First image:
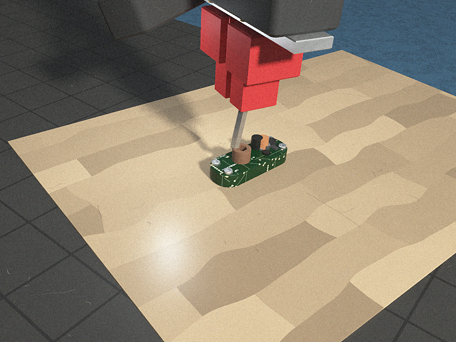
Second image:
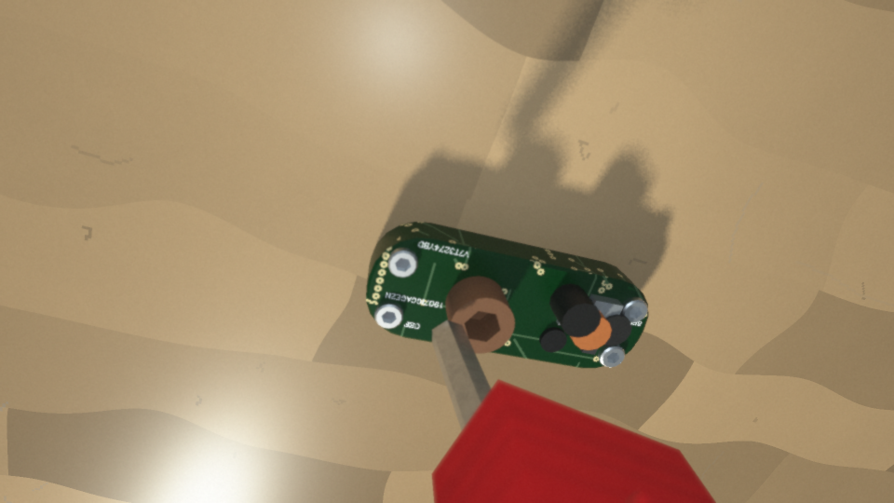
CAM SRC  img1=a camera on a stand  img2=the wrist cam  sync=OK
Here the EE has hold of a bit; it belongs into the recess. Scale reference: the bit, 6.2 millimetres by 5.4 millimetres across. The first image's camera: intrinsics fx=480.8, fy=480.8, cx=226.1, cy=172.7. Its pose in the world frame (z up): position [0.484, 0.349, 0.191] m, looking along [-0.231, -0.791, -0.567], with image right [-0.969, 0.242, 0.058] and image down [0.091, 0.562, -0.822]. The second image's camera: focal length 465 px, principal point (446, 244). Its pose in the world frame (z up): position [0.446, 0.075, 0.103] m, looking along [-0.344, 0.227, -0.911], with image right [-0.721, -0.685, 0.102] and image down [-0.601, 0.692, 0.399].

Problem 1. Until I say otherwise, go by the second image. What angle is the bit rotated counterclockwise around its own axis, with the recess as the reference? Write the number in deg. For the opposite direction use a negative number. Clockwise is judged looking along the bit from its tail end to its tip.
-13
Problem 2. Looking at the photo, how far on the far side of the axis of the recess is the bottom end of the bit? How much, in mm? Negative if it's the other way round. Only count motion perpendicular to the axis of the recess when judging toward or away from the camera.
-3
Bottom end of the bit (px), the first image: (234, 146)
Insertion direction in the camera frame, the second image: [-0.10, -0.40, 0.91]
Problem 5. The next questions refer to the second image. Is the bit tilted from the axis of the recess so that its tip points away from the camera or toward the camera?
Toward
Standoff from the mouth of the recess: 4 mm
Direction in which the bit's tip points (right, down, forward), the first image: [-0.20, 0.85, 0.49]
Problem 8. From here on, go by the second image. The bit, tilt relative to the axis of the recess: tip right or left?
Left
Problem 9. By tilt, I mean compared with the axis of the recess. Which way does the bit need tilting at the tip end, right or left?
Right
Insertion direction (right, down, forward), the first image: [-0.06, 0.82, 0.57]
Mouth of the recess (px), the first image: (241, 148)
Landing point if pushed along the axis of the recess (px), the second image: (444, 321)
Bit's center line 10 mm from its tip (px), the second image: (462, 373)
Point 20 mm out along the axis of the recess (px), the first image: (244, 120)
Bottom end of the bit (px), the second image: (446, 333)
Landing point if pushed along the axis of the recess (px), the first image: (234, 151)
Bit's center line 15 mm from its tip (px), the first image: (239, 125)
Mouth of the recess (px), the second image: (482, 326)
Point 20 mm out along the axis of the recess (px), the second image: (506, 404)
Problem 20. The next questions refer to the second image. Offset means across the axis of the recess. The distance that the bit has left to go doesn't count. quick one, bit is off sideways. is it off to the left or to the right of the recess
to the left
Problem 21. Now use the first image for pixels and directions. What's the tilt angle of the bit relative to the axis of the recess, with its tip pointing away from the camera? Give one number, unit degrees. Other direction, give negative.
-5
